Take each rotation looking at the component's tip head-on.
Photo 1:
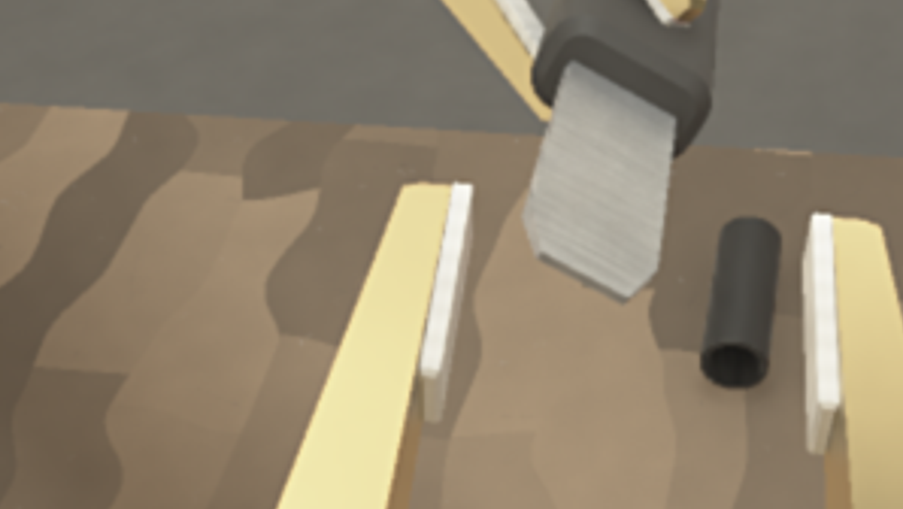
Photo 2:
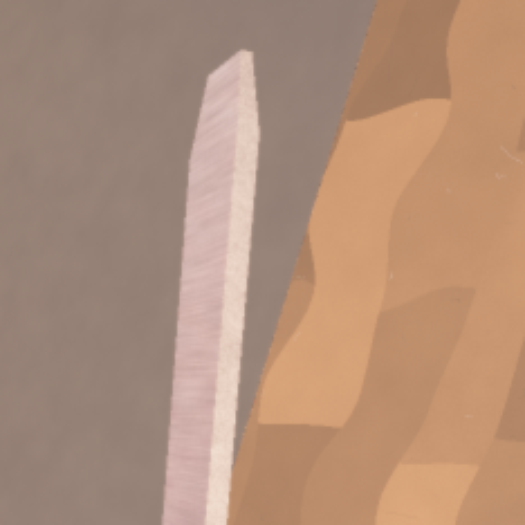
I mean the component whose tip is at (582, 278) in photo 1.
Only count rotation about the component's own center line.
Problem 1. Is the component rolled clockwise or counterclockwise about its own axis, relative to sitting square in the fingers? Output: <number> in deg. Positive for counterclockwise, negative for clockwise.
17
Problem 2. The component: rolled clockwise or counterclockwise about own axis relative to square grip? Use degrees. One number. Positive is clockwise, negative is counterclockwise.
-17
